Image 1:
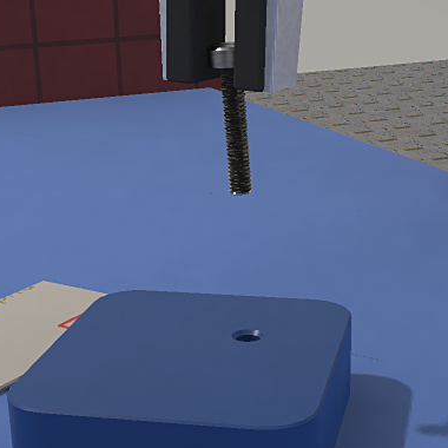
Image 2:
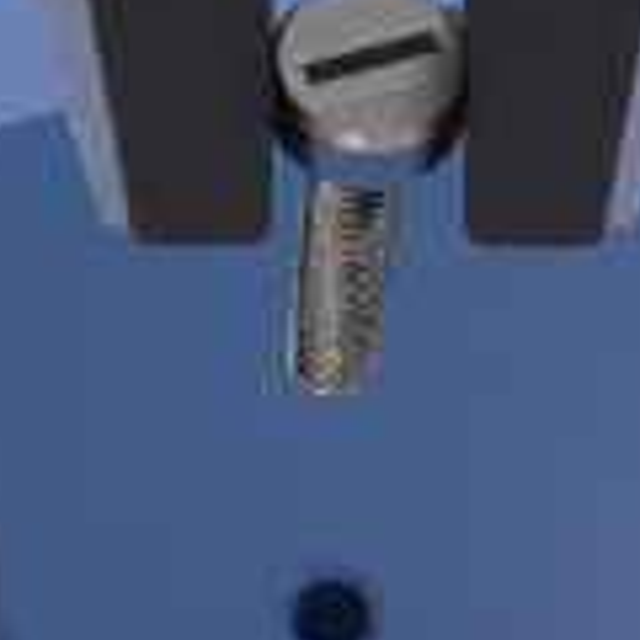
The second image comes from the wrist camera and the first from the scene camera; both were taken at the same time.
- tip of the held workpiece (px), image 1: (240, 192)
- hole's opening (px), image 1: (247, 335)
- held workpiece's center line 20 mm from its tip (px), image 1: (234, 112)
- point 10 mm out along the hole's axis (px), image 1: (247, 300)
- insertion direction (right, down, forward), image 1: [0.02, 0.93, 0.37]
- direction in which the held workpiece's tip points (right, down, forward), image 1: [0.07, 0.92, 0.38]
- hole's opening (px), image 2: (330, 611)
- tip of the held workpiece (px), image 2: (329, 358)
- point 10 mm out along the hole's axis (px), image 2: (333, 568)
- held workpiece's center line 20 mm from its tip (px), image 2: (350, 208)
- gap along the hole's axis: 40.3 mm
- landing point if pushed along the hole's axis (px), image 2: (319, 567)
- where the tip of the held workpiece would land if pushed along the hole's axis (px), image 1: (243, 340)

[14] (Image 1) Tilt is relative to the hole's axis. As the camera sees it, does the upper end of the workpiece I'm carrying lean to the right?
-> No

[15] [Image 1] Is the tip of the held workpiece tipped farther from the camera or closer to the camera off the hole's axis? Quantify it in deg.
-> 0.2° farther

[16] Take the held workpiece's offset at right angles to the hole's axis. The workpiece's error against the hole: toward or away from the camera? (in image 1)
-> Toward

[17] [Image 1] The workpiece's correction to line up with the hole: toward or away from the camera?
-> Away

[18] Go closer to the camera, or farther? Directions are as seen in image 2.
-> Closer.

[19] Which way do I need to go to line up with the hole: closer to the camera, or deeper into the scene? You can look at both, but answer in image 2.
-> Closer to the camera.

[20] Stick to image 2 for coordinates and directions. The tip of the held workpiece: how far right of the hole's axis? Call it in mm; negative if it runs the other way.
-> -1.2

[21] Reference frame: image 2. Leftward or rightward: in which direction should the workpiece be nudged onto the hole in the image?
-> Rightward
